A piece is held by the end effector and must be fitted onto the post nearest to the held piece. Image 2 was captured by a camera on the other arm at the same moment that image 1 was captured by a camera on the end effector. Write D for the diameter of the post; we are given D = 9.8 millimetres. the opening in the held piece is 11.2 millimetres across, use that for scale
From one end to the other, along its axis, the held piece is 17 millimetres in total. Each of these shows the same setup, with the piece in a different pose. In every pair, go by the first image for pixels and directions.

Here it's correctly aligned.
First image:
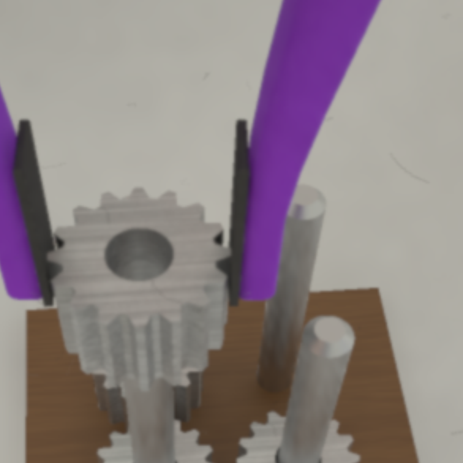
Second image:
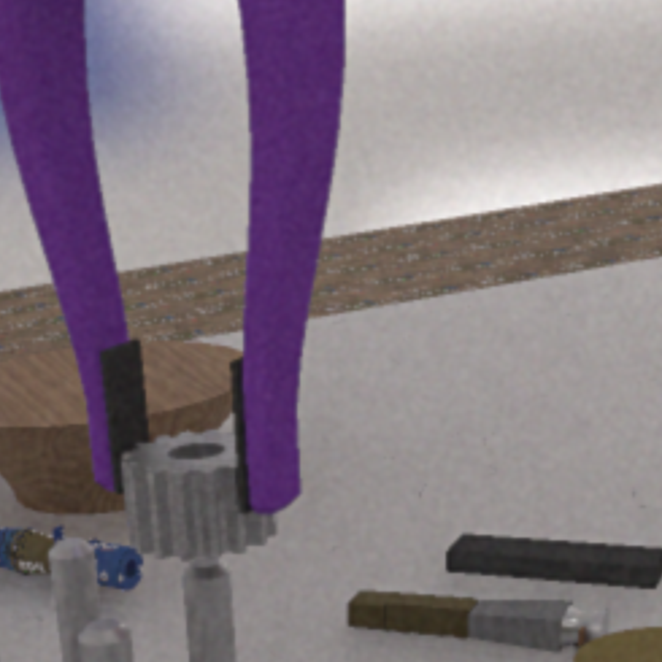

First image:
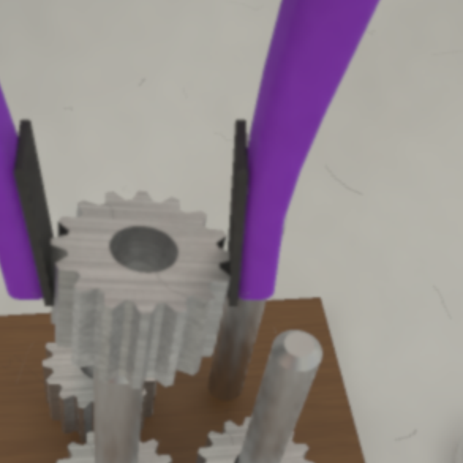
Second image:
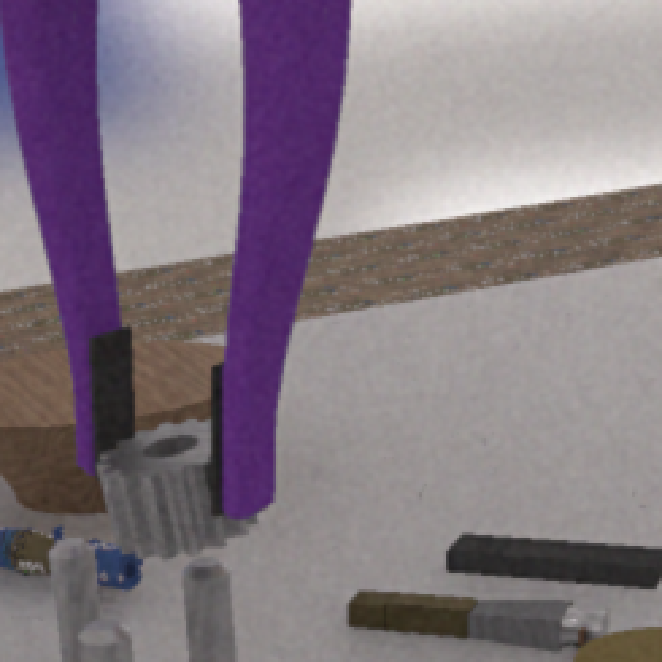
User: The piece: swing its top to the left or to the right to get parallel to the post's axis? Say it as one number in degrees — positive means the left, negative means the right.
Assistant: 3
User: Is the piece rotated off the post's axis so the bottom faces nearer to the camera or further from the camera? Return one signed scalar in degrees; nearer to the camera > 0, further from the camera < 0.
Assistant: 7
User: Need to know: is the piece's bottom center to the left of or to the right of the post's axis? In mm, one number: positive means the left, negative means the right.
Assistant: -2.5
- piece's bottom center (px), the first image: [134, 325]
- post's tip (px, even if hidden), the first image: [119, 356]
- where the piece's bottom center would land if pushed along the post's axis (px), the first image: [133, 350]
